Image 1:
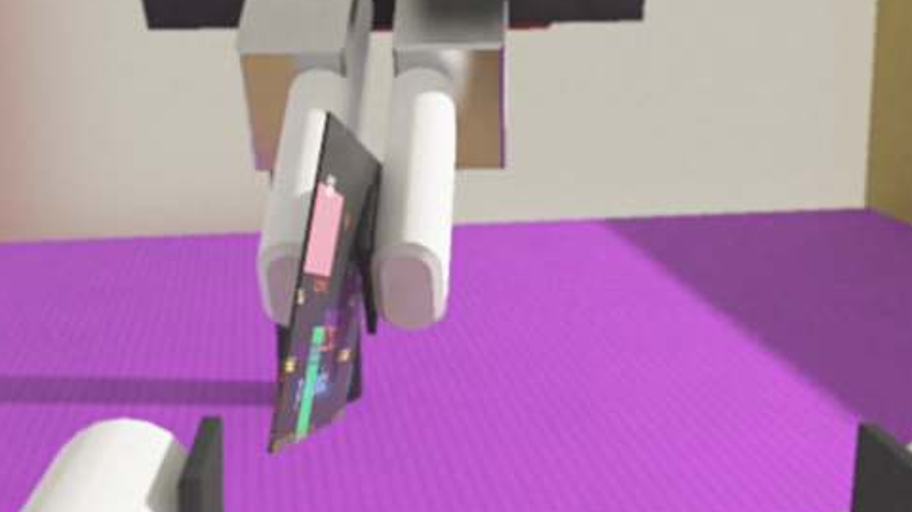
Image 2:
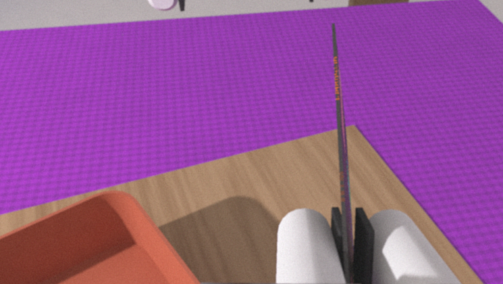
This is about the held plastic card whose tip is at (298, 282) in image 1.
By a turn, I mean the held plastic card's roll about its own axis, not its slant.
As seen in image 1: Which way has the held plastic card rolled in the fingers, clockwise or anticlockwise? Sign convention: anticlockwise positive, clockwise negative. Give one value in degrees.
-10
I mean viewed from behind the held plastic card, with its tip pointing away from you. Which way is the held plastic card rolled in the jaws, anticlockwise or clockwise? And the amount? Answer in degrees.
anticlockwise, 10°
